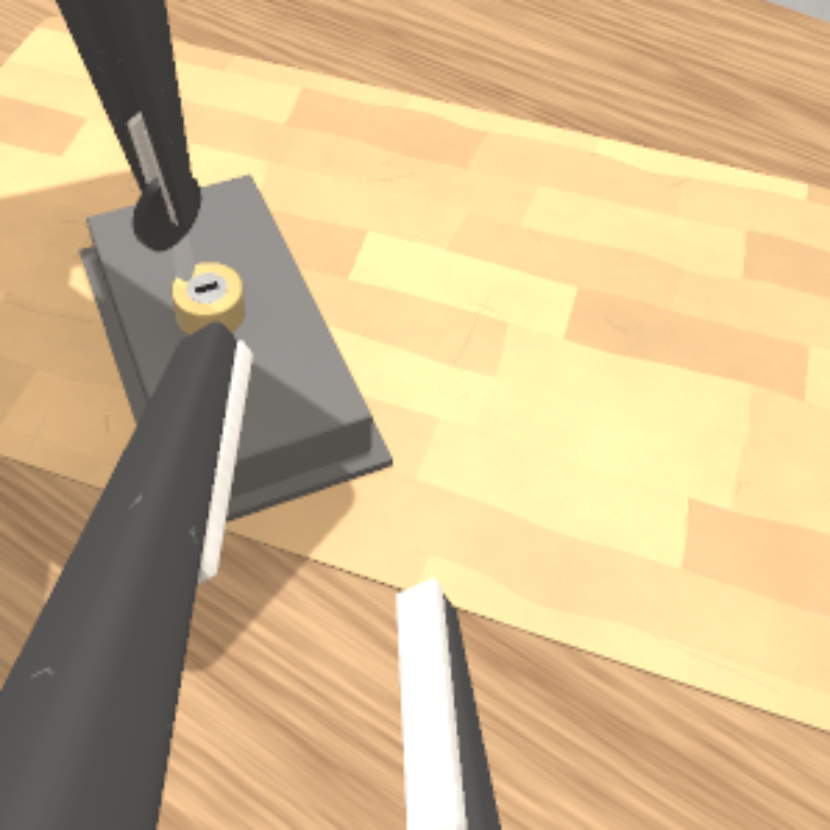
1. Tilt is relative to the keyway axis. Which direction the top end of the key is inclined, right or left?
It is inclined to the left.

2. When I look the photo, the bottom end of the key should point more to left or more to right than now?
left

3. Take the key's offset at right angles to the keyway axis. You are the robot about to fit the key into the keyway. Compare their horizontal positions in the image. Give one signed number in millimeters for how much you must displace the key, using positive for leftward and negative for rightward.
-6.2 mm

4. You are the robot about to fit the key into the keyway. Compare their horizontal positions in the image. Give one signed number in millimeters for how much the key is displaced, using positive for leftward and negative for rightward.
+6.2 mm

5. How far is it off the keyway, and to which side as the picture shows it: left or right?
6.2 mm to the left

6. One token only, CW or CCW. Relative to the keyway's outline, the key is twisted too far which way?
CCW
